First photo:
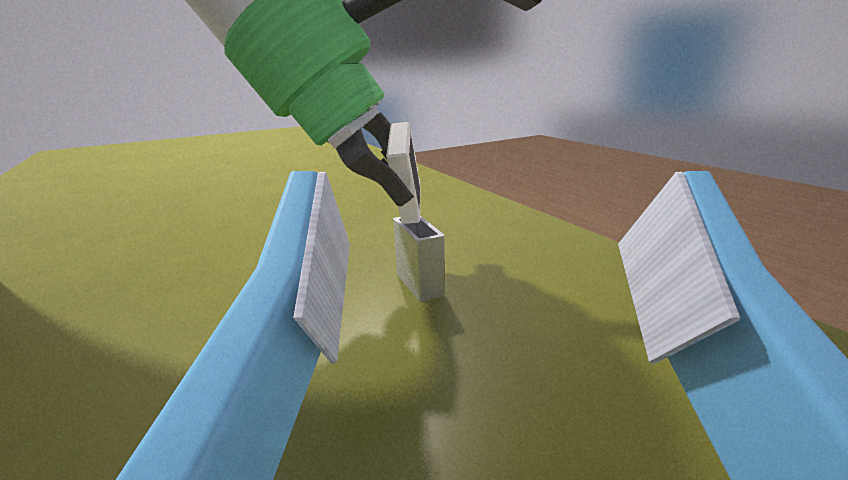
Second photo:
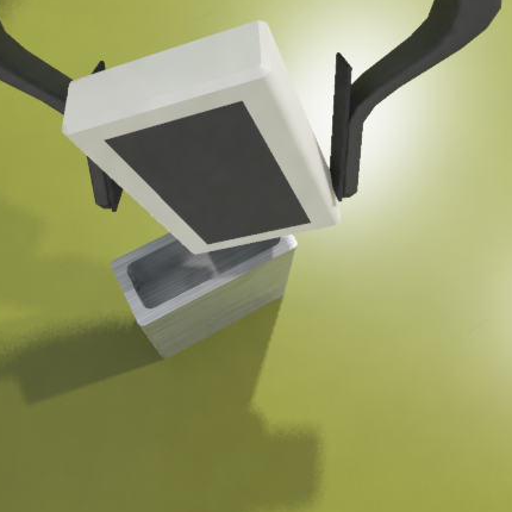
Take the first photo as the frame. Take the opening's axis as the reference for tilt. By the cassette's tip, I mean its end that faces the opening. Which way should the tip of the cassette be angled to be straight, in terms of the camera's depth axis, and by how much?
Toward the camera, 20.4°
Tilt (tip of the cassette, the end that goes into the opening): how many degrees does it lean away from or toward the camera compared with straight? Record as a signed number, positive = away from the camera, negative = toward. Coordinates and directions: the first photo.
20.4°
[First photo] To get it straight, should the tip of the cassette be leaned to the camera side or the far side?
Lean it 20.4° to the camera side.
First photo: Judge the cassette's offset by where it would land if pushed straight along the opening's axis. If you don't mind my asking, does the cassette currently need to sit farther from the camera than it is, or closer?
closer
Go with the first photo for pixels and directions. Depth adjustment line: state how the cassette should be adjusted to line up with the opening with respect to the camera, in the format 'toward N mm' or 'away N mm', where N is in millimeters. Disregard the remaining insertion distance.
toward 15.7 mm
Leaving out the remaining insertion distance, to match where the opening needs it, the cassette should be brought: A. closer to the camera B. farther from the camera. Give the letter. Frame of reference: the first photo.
A
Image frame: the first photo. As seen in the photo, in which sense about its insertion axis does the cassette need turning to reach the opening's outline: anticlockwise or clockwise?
anticlockwise
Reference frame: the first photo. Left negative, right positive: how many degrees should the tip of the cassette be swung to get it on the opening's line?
-6.6°
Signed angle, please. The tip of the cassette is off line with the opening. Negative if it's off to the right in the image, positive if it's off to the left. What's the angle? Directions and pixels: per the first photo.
-6.6°
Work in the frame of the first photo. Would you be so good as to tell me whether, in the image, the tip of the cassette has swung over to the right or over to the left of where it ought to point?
It has swung 6.6° over to the right.
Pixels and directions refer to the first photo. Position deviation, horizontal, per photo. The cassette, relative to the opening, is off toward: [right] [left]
Left
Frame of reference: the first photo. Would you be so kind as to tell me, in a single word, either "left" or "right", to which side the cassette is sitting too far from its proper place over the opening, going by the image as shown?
left
